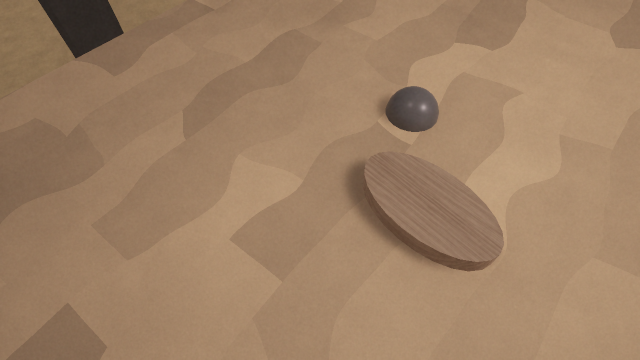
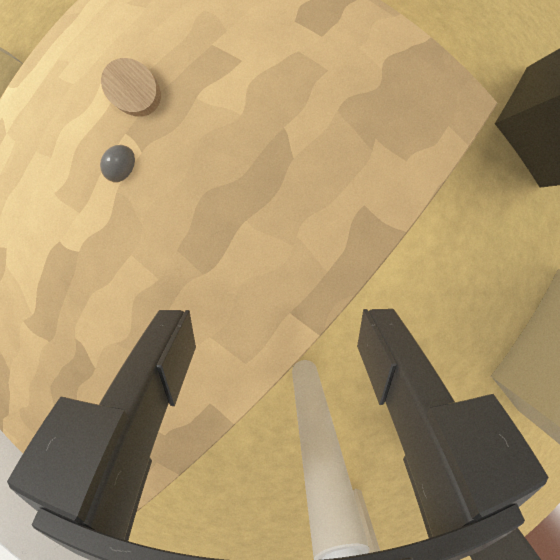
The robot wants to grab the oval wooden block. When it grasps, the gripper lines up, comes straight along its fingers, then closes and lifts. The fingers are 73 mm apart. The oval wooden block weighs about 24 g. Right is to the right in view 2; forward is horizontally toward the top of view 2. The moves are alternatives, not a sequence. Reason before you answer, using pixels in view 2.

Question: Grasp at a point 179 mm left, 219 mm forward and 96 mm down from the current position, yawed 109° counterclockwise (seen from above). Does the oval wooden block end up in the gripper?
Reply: Open fingertips: (90, 42) and (95, 90)
Their height above the table: 29 mm
Way in: clear.
Between the pads: nothing. They close 15 mm short of it.
Answer: No.

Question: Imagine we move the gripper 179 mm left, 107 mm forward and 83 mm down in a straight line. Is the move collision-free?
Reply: Path of the gripper's tip: (276, 330) to (66, 166)
Height above the table: 125 mm to 42 mm
Nothing is in the way.
Answer: Yes
